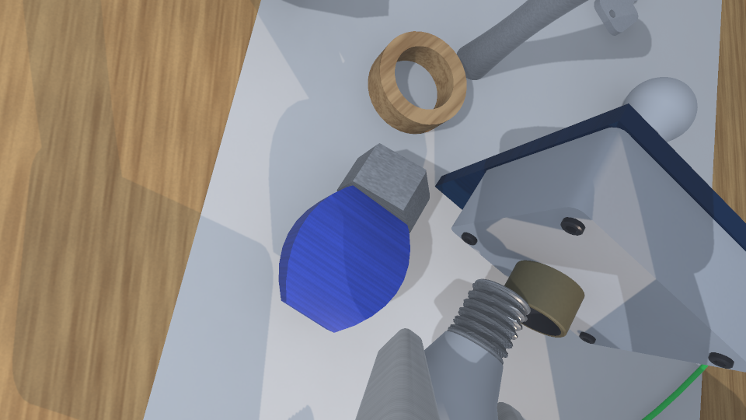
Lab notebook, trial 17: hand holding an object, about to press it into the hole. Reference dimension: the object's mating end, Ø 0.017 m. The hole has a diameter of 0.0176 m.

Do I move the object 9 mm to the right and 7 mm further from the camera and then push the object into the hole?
Yes. It's already straight, so go ahead.
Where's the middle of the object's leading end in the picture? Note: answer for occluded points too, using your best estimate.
[502, 295]
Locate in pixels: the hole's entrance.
[529, 317]
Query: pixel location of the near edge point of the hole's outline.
[535, 309]
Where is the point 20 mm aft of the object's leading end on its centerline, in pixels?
[467, 359]
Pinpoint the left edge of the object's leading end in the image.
[477, 281]
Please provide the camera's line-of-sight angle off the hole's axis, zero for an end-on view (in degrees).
73°
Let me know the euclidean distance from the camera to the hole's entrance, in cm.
14.1 cm
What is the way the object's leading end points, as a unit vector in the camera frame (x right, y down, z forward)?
[0.54, -0.78, 0.31]
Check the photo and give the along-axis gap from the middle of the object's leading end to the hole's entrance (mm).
0 mm
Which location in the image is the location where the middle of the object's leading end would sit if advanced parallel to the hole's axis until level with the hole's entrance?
[503, 294]
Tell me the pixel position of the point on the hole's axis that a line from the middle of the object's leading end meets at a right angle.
[529, 318]
